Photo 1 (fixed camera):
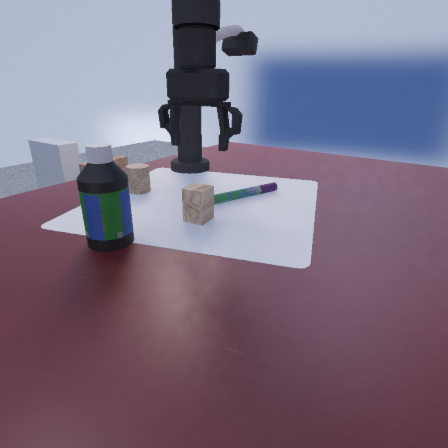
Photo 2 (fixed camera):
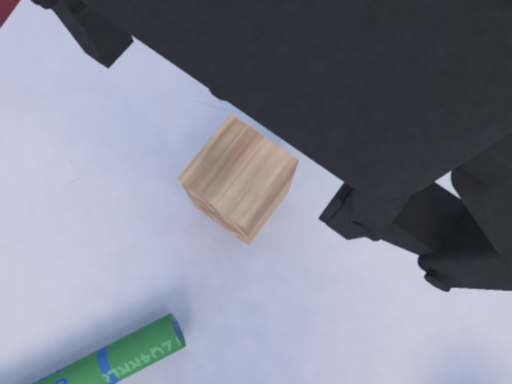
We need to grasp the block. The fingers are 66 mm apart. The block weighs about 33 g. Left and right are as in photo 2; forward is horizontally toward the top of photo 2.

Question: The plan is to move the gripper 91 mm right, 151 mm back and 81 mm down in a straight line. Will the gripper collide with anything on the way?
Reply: Yes
